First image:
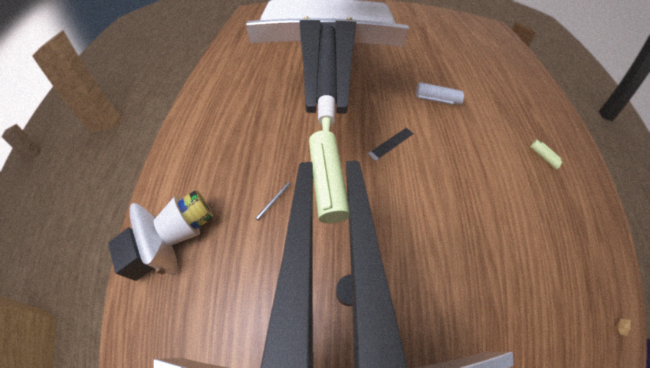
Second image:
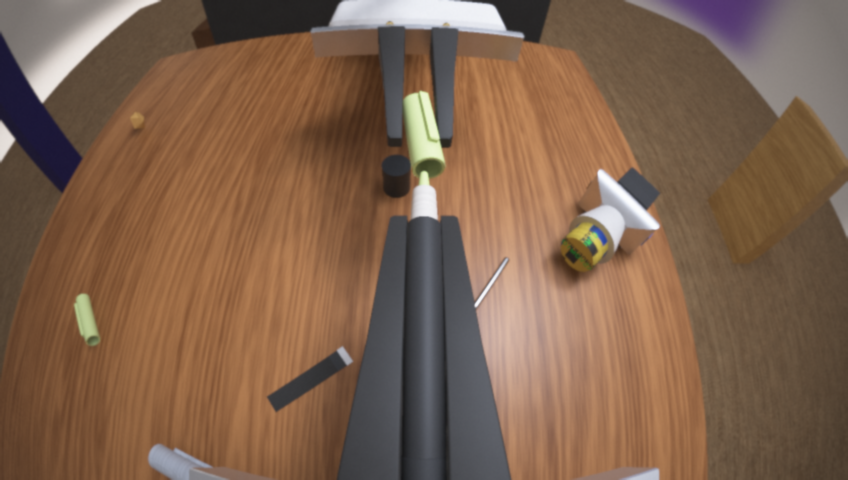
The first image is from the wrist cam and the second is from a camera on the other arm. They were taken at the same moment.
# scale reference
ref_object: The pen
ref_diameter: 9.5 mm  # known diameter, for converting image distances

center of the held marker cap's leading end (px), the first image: (322, 139)
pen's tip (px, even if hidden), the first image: (326, 135)
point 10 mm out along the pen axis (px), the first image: (325, 151)
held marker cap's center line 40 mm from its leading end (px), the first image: (333, 213)
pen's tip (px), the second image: (424, 174)
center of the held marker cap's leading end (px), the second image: (428, 168)
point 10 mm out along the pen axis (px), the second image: (424, 156)
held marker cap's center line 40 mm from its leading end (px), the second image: (416, 107)
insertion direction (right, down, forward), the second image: [0.00, 0.84, -0.55]
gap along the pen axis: 0.0028 m
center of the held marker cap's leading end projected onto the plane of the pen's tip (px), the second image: (428, 174)
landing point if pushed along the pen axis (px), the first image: (322, 134)

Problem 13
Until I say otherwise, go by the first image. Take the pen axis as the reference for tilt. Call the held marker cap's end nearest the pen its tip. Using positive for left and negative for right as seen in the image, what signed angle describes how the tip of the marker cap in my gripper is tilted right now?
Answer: 8°

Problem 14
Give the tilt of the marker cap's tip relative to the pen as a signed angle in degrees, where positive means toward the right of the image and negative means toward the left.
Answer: -8°

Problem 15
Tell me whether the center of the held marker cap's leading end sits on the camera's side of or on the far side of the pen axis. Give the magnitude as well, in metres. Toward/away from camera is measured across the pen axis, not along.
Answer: camera's side, 0.0001 m

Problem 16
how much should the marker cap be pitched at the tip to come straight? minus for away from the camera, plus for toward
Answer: +3°
